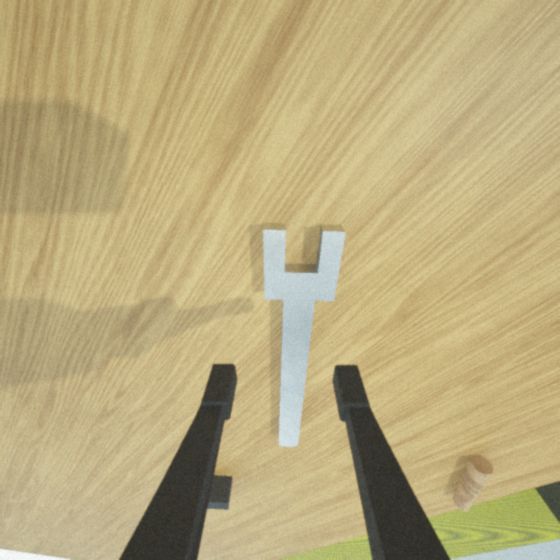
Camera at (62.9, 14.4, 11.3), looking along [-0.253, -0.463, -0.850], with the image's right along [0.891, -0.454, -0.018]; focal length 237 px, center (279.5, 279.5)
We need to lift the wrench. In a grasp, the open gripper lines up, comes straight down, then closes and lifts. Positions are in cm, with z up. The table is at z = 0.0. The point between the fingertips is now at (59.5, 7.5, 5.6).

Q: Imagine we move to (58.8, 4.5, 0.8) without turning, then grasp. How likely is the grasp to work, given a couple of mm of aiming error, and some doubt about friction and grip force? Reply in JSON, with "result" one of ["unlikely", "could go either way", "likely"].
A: {"result": "could go either way"}

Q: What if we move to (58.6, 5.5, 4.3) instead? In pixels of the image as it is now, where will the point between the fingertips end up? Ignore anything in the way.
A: (286, 378)

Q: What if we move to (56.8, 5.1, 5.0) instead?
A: (255, 407)

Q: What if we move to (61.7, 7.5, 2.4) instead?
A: (325, 301)

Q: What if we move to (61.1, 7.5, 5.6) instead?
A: (324, 360)
